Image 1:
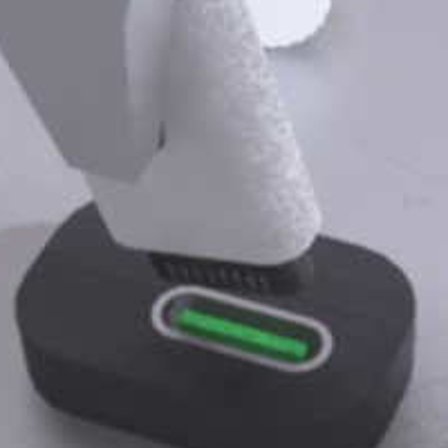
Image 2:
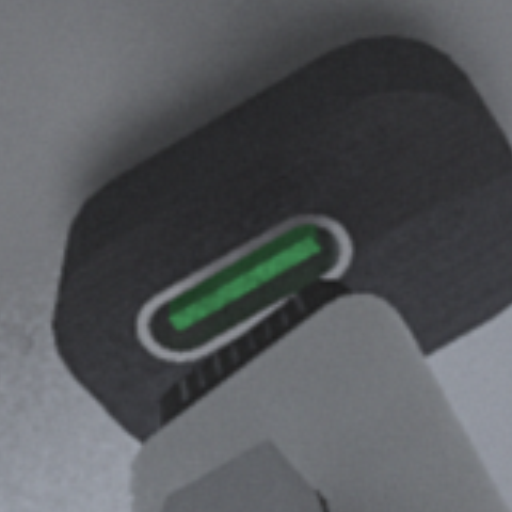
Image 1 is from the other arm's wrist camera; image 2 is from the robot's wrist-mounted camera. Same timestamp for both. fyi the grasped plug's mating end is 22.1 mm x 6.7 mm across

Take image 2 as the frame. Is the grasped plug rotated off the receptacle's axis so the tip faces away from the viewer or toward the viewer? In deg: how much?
Away, 10.7°

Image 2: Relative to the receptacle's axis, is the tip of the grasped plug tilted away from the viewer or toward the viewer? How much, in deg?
Away, 10.7°

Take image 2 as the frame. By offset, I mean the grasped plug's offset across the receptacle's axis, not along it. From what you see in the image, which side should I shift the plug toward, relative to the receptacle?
The left

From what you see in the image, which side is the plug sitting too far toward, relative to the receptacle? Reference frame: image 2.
The right

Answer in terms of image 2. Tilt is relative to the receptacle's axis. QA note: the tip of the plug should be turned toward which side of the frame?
Right

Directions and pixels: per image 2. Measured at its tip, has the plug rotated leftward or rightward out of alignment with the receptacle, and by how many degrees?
Leftward, 7.4°
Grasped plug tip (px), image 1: x=234, y=271
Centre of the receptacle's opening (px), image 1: x=241, y=328
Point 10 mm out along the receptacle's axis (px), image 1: x=237, y=275
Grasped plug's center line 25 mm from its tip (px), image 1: x=174, y=128
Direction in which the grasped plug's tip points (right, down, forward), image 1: [0.20, 0.64, 0.74]
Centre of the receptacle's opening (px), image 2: x=244, y=289
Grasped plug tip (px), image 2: x=257, y=357
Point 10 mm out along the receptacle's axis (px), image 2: x=248, y=357
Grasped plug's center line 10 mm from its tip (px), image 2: x=276, y=419
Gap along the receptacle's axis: 10.0 mm
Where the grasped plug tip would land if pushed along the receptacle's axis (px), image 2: x=253, y=289
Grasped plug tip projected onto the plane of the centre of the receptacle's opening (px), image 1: x=238, y=323

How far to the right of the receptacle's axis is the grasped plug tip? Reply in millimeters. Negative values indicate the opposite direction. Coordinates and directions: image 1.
-0.4
